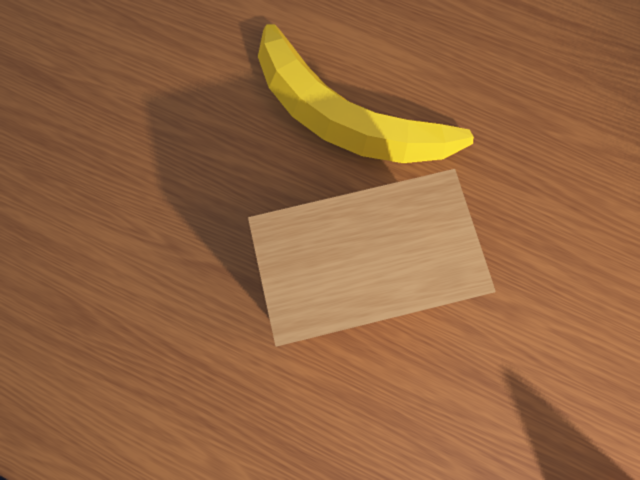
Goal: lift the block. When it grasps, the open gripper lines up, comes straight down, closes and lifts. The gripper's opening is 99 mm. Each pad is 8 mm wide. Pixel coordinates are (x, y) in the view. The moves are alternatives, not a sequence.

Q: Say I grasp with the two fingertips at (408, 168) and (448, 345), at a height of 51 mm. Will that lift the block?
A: Yes.

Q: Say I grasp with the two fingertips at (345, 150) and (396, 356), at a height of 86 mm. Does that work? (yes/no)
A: no

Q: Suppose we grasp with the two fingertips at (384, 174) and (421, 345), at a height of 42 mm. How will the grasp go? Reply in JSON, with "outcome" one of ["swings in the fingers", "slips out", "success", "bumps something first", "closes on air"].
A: {"outcome": "success"}

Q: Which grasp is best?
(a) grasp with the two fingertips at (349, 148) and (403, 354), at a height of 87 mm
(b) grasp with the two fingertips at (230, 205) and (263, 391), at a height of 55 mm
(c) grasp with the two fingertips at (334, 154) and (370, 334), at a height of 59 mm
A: (c)

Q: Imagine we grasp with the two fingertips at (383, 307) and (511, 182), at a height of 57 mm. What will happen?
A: A finger hits the block on the way in.

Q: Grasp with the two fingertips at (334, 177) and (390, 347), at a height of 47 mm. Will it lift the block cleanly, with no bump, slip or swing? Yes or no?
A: Yes

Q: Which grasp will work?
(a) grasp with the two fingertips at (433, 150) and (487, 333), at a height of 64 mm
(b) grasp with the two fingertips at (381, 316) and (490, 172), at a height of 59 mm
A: (a)
